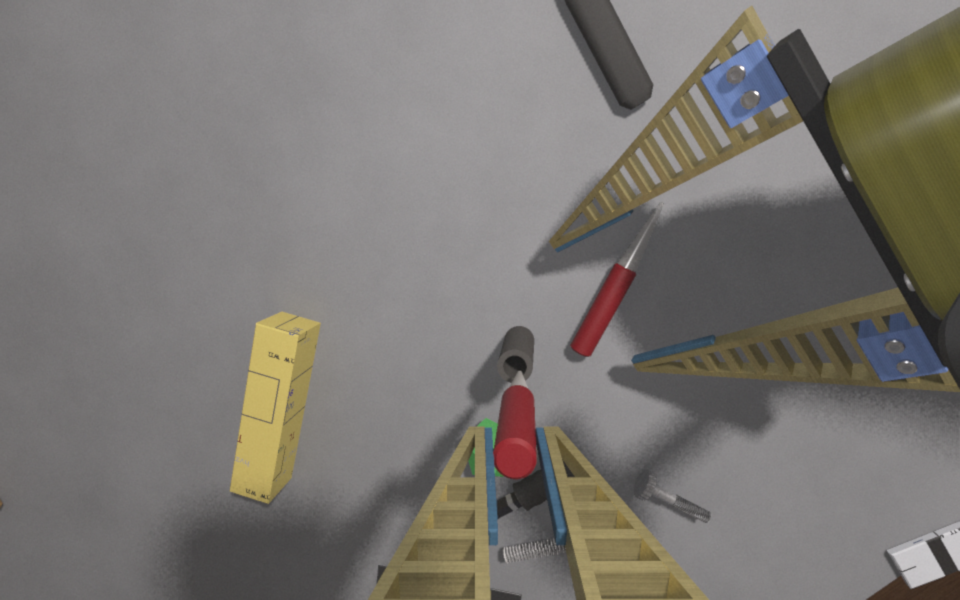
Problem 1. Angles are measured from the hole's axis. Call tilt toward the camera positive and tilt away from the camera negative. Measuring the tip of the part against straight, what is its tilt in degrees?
-3.7°

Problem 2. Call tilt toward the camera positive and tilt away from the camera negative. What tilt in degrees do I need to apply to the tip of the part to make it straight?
+3.7°

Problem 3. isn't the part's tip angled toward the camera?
no

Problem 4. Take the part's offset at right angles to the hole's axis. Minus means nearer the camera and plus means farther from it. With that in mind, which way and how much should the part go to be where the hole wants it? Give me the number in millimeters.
+1 mm

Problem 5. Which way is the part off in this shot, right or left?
It's off to the right.
